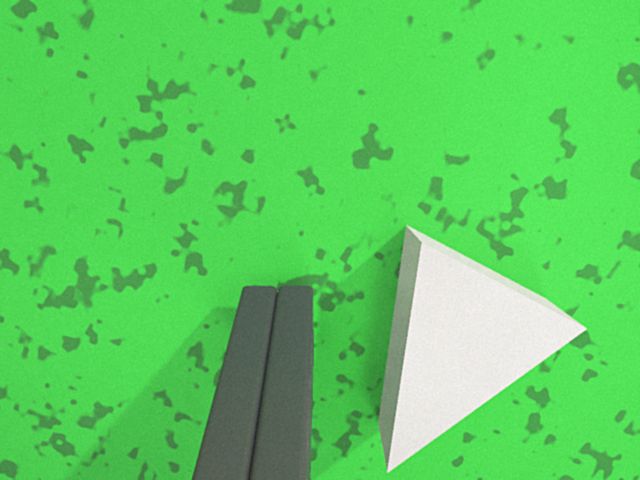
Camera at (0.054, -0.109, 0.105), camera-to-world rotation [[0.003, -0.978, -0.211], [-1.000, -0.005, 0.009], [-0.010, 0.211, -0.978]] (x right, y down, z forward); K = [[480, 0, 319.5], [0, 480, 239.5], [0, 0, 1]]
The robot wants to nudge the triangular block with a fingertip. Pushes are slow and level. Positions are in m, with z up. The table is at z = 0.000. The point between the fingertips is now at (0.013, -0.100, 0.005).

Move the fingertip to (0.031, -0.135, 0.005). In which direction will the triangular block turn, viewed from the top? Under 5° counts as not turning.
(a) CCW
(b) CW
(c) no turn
b
